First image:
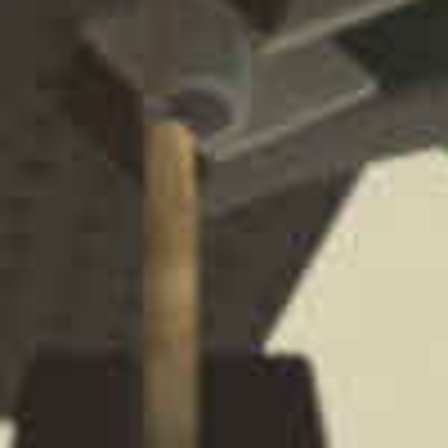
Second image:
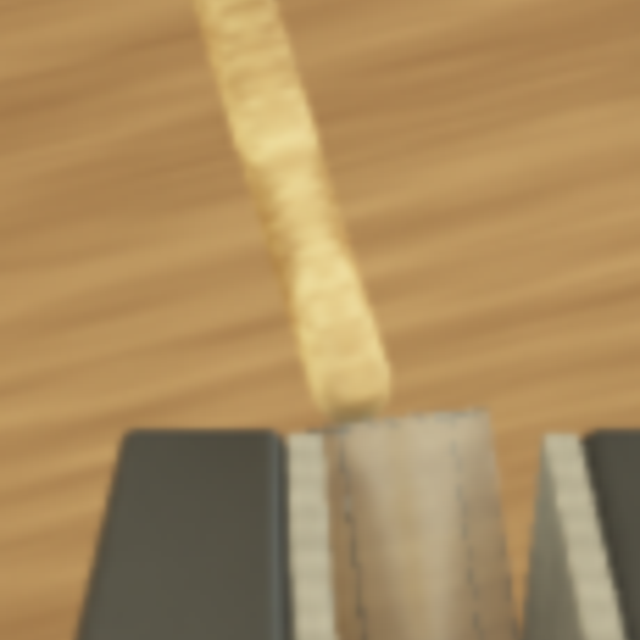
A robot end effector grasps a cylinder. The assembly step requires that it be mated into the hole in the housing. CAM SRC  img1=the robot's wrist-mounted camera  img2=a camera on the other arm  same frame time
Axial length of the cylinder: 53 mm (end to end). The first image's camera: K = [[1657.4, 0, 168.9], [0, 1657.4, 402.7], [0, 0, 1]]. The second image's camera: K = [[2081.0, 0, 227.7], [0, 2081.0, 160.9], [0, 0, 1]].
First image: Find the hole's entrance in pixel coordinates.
[196, 115]
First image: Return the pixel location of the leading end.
[169, 123]
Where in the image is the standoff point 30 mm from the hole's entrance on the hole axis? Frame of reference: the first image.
[202, 393]
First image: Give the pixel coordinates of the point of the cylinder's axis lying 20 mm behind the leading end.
[169, 325]
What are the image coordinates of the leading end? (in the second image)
[362, 422]
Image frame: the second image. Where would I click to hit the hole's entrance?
[395, 421]
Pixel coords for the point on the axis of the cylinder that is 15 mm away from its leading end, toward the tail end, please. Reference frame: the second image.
[281, 156]
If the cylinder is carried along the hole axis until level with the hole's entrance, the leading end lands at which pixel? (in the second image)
[362, 426]
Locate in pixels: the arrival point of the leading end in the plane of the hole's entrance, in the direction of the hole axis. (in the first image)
[169, 121]
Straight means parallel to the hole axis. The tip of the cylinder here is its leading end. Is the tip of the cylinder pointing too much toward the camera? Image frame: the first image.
Yes
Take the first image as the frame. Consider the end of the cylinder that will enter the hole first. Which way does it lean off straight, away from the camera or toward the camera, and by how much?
Toward the camera, 11°
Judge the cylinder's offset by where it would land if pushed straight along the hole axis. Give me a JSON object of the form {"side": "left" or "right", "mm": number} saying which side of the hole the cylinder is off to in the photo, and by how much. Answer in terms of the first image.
{"side": "left", "mm": 2}
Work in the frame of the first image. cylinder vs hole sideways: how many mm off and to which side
2 mm, left
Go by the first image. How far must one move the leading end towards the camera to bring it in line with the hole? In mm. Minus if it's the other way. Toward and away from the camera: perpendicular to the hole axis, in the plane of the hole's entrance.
1
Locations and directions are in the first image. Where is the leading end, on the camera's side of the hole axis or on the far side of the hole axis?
far side
